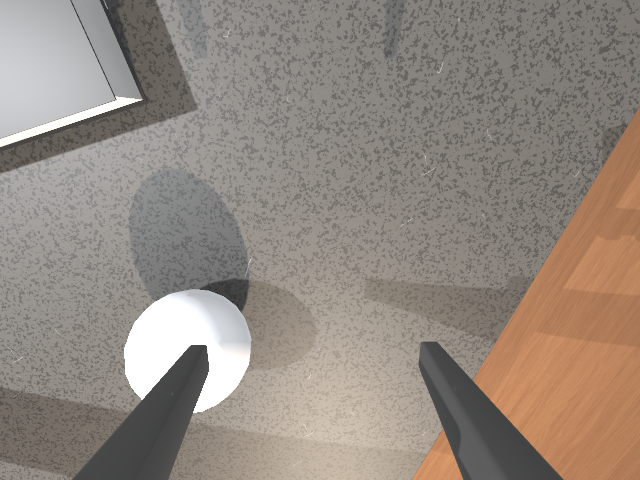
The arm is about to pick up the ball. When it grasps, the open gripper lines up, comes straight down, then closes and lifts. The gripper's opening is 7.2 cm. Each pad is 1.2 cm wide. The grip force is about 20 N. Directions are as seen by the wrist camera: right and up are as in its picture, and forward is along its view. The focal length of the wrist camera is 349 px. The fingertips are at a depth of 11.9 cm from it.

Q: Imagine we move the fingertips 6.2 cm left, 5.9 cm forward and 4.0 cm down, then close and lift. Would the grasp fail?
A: Yes

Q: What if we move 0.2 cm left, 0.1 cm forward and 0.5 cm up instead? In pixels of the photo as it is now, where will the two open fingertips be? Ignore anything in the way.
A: (204, 341) and (414, 338)

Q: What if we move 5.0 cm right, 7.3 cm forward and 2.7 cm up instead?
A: (342, 262) and (473, 261)
